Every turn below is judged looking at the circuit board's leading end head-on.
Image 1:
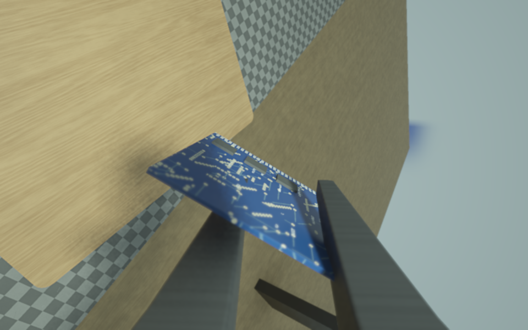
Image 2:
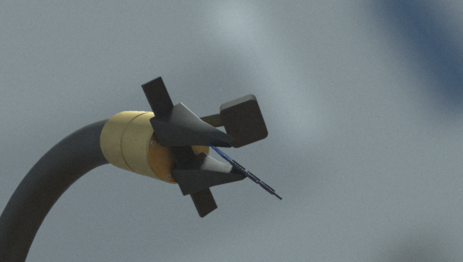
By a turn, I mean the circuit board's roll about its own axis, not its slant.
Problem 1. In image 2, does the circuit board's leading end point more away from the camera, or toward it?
Toward

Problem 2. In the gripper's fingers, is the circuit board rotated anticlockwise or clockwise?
Anticlockwise
